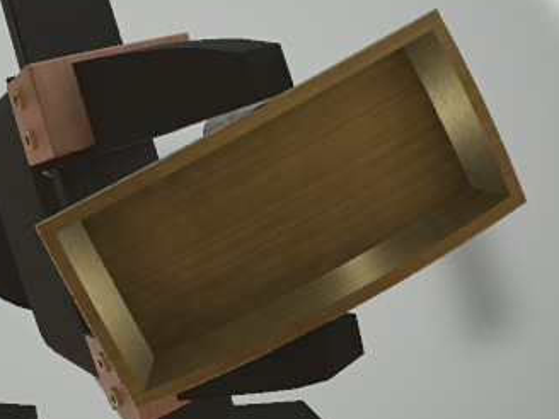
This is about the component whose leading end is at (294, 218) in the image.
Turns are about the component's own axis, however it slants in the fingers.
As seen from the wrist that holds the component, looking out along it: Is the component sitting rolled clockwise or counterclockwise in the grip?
clockwise

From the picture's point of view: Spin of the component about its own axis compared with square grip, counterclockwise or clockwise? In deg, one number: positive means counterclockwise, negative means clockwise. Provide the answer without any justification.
+11

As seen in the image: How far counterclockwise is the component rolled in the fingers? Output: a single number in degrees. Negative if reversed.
+11

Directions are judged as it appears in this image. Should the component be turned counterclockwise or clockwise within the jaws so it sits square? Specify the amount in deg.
clockwise, 11°
